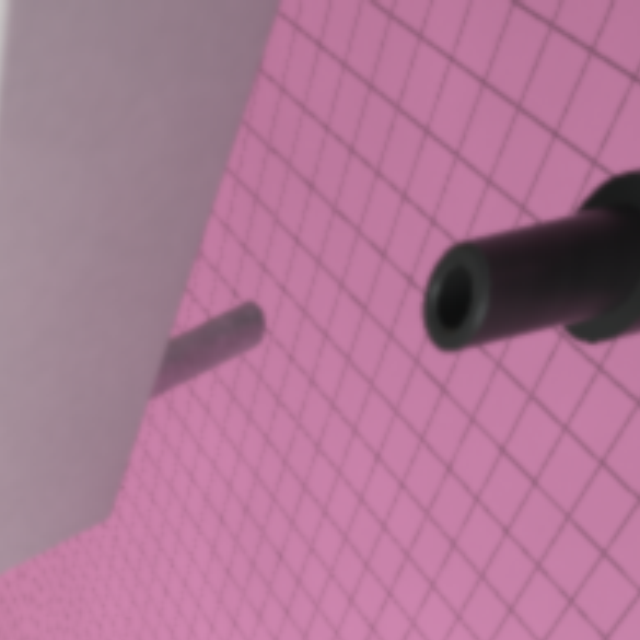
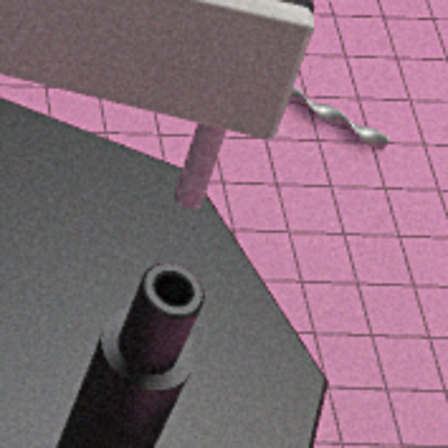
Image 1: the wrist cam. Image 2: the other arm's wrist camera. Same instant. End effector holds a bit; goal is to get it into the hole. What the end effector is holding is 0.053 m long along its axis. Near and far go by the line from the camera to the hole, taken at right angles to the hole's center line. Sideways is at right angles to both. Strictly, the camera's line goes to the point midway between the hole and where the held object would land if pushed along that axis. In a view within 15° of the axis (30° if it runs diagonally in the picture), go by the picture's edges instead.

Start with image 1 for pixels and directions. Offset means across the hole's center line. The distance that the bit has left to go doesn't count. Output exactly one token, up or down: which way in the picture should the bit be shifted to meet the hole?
down

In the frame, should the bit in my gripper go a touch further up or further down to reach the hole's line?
down

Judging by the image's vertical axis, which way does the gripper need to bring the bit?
Down

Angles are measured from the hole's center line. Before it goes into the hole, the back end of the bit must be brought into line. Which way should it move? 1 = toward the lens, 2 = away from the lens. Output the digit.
2

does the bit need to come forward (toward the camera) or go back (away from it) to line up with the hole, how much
back, 2 mm

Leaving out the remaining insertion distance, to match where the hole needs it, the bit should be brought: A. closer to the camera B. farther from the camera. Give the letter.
B

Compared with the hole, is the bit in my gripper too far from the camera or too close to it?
It's too close to the camera.

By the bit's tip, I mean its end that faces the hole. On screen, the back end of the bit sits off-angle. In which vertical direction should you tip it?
Up

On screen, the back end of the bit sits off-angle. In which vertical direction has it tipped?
Down

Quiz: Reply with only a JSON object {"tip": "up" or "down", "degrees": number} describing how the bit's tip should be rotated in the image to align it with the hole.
{"tip": "down", "degrees": 10}
